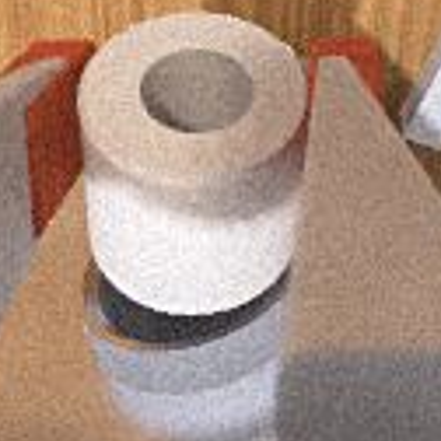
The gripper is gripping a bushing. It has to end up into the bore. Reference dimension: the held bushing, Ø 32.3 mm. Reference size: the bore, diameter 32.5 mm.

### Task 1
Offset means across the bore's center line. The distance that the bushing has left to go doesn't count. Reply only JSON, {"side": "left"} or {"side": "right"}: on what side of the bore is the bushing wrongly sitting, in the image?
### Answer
{"side": "right"}
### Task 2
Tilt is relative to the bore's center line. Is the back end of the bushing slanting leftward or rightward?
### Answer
It slants rightward.
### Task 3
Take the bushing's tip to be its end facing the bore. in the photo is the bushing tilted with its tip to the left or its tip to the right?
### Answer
left
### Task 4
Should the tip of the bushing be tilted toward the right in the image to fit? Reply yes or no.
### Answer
yes
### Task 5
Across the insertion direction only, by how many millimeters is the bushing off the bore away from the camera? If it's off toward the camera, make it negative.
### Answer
-4.8 mm
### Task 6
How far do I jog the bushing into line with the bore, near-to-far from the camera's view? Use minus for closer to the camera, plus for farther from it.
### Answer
+4.8 mm
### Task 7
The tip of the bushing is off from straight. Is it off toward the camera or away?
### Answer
away
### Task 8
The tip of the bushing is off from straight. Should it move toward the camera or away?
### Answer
toward
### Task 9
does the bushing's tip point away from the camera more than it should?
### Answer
yes
